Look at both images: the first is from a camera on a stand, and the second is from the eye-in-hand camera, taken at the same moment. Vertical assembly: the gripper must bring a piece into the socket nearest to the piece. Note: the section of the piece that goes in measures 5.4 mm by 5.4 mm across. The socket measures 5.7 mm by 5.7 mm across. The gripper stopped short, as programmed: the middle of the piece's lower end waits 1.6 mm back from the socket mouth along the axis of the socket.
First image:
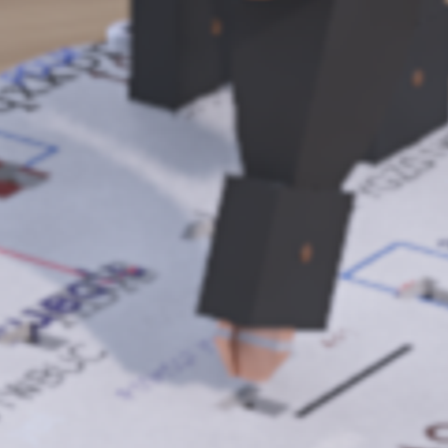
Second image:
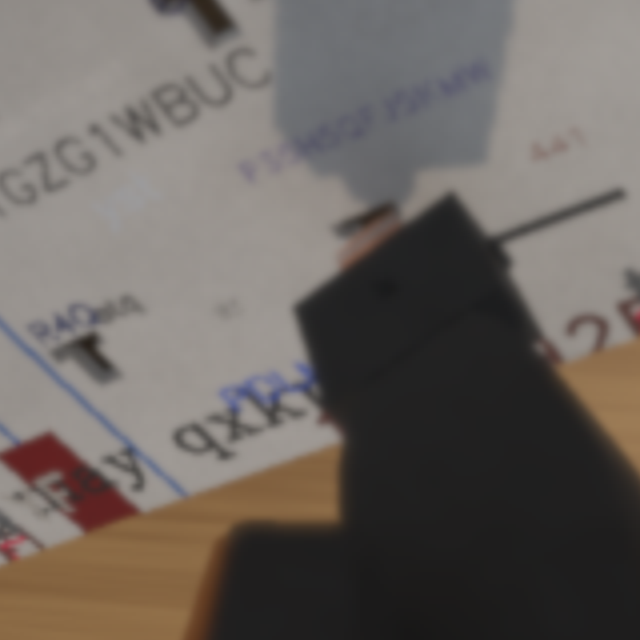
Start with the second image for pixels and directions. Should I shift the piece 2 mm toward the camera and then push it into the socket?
Not yet. That move goes the wrong way. Swing the piece's tail end 16 degrees left and 14 degrees away from the camera, pivoting on its leading end. Move the piece 2 mm away from the camera. Then slide it straight in.
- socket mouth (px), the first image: (256, 403)
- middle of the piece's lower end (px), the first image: (249, 379)
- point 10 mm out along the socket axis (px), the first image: (259, 296)
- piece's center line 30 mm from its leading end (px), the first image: (323, 34)
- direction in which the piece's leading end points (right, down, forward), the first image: [-0.21, 0.97, 0.13]
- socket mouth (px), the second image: (379, 238)
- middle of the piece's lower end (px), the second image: (377, 237)
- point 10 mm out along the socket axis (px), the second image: (367, 335)
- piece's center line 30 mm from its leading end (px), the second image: (492, 503)
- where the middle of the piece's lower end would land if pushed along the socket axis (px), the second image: (379, 223)
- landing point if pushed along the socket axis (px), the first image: (248, 396)
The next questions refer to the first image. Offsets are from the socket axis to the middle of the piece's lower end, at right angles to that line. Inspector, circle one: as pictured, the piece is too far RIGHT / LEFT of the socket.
Left
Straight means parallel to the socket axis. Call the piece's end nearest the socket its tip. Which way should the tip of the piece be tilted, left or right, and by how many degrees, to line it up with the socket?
Right, 11 degrees
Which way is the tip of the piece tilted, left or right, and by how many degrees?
Left, 11 degrees
